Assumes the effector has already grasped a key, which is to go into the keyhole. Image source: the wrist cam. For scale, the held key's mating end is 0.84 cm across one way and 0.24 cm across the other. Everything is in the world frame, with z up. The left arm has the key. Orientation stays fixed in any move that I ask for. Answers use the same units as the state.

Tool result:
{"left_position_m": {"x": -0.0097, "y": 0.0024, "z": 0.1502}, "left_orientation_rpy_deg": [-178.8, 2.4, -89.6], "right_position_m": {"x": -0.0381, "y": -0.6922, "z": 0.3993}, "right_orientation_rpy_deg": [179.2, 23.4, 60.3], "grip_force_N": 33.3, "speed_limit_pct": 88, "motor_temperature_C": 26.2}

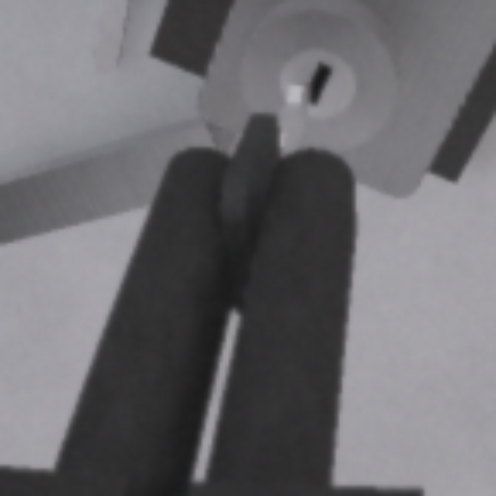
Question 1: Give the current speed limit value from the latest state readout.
88%
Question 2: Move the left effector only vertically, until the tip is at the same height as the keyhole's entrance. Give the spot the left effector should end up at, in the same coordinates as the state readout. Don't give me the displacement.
{"x": -0.0097, "y": 0.0024, "z": 0.1500}
